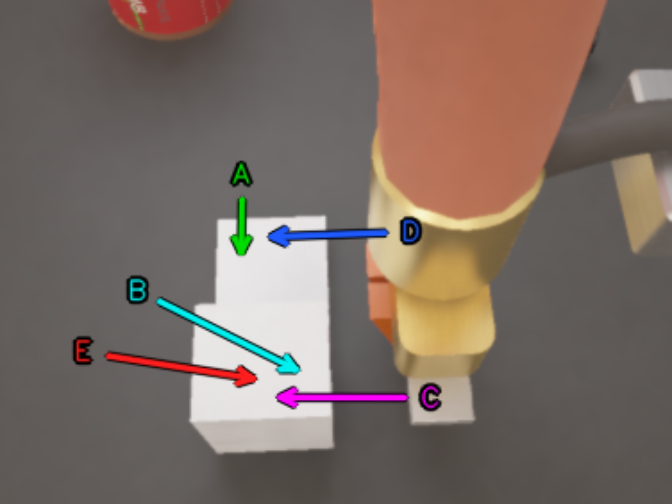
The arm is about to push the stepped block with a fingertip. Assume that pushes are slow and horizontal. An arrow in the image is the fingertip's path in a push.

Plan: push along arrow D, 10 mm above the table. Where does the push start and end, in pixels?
From [384, 232] to [271, 236]

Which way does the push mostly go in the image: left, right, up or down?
left

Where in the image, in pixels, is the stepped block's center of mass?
[270, 352]

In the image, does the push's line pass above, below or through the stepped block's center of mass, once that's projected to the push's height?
Above it

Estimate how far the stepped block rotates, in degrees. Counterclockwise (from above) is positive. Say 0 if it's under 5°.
25
